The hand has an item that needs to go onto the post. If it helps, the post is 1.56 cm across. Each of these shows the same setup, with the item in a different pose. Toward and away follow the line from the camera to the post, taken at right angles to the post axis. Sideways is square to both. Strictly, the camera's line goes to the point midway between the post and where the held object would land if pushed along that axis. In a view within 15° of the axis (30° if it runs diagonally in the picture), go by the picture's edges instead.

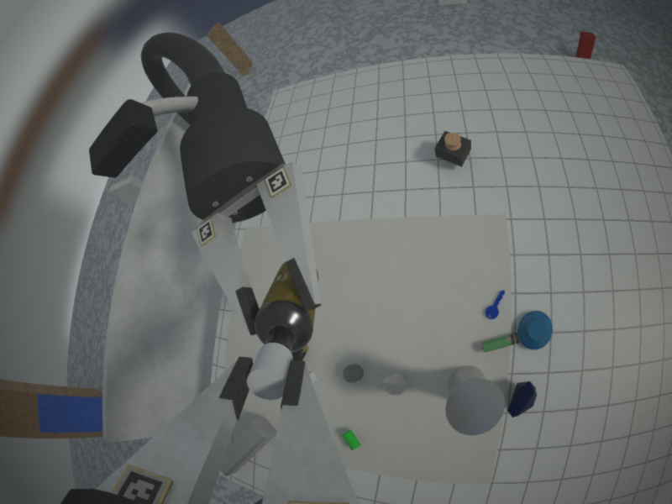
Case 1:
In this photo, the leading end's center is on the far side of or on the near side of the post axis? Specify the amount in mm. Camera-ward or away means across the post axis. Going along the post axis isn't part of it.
0.0 mm

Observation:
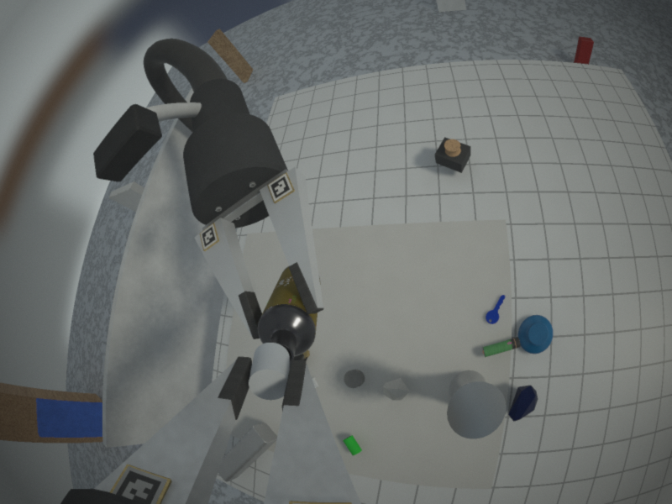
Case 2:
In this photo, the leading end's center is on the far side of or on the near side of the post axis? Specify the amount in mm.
1.1 mm to the near side

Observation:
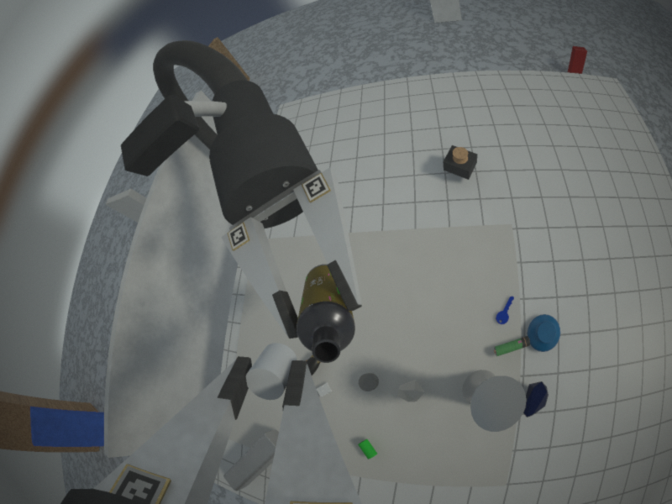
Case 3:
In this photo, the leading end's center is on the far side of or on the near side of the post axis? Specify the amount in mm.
3.5 mm to the far side

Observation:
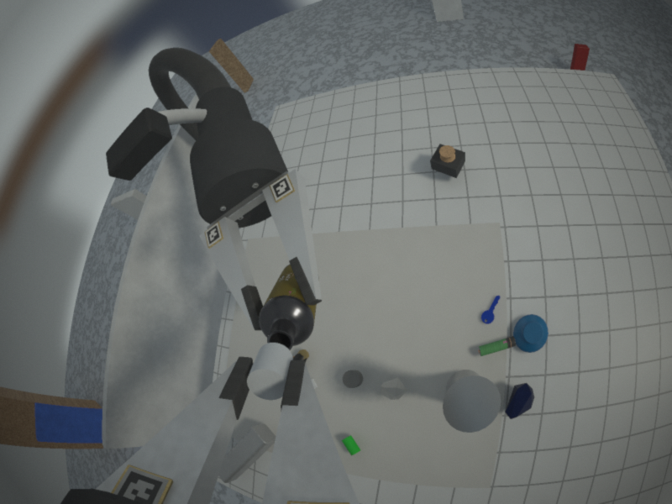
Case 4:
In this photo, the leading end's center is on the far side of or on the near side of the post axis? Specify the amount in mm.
0.0 mm

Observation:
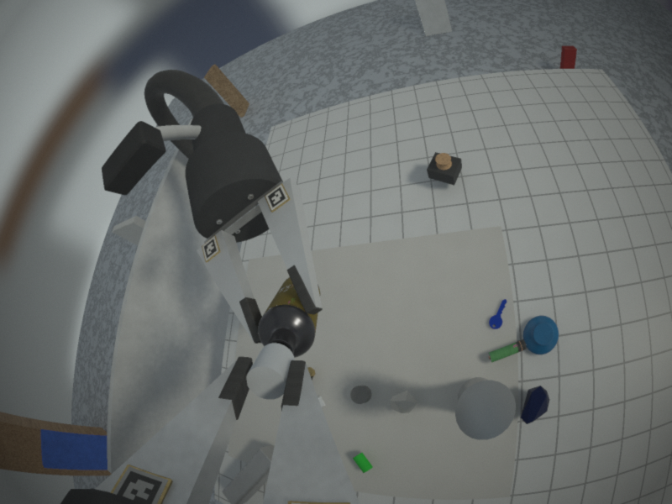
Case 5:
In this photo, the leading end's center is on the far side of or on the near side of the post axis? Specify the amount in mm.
0.1 mm to the far side

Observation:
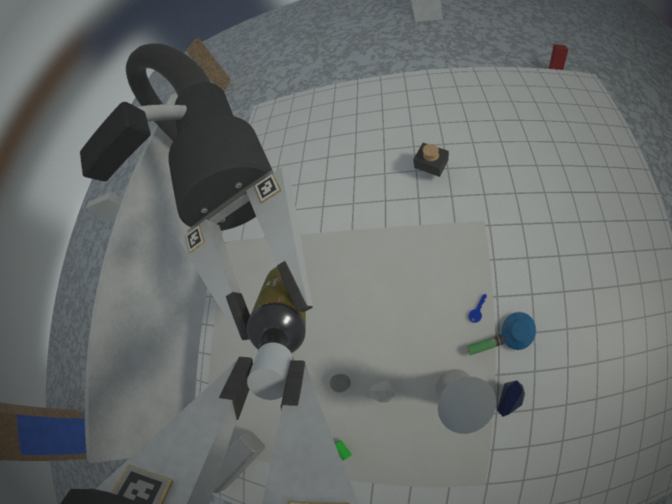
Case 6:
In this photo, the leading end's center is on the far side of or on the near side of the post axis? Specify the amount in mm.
0.1 mm to the far side

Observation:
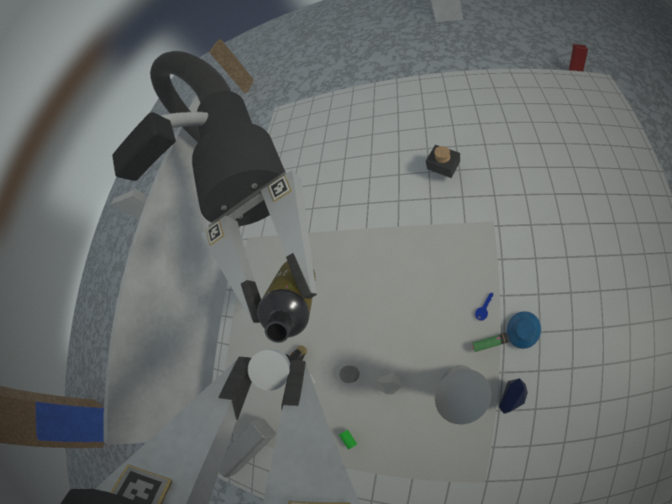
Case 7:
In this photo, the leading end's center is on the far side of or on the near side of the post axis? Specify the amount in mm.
3.9 mm to the far side

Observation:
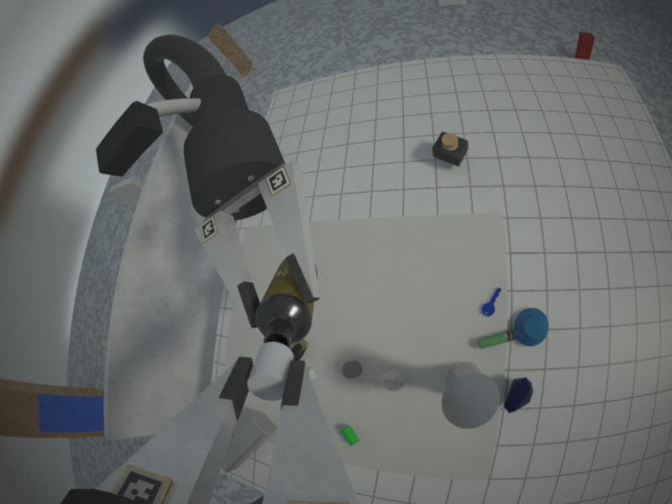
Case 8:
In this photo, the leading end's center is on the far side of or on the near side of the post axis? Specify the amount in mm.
1.3 mm to the near side
